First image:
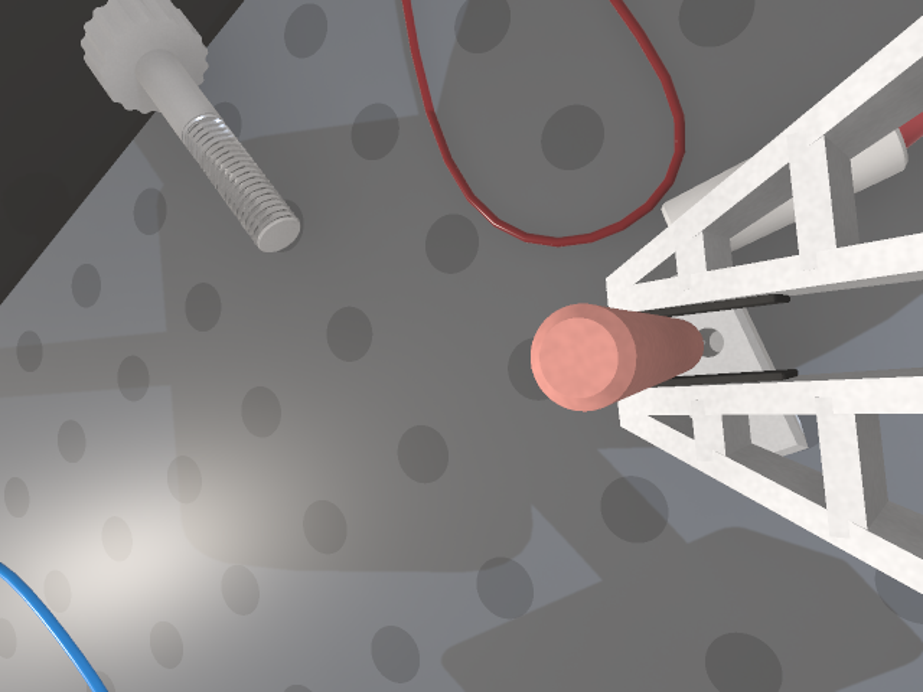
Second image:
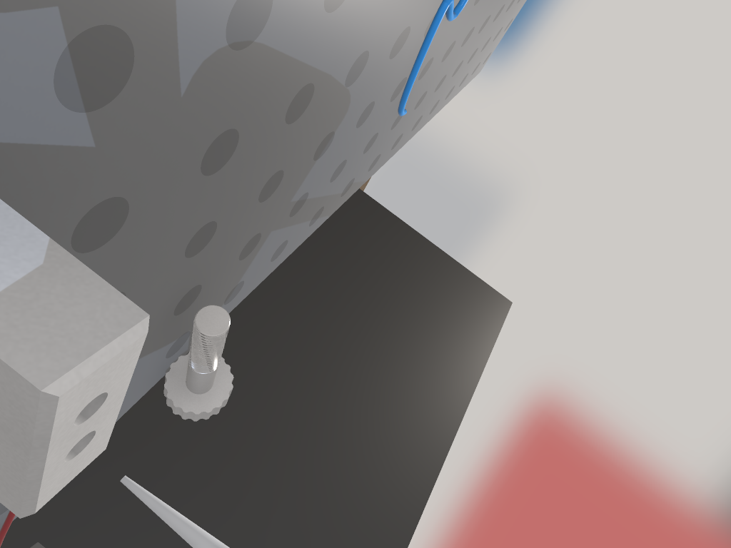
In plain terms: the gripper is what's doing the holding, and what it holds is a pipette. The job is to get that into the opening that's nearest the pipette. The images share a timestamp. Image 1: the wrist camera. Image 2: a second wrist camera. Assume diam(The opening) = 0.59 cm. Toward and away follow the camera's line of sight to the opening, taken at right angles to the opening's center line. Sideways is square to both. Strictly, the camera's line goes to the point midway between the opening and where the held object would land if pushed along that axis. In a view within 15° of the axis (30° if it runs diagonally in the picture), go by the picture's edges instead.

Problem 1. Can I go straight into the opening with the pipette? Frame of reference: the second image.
Yes. It's lined up and straight, so guide it straight in.
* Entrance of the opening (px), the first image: [708, 342]
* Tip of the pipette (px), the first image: [702, 342]
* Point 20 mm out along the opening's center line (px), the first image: [697, 343]
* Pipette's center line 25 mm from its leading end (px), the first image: [687, 344]
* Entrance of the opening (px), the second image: [80, 446]
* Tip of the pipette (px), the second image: [122, 478]
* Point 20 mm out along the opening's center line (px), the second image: [176, 522]
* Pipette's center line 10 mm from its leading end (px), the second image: [170, 516]
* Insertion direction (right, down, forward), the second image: [-0.80, -0.60, 0.04]
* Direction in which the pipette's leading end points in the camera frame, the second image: [-0.80, -0.60, 0.05]
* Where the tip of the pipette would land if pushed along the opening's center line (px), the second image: [81, 445]
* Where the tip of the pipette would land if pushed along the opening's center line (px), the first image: [706, 342]
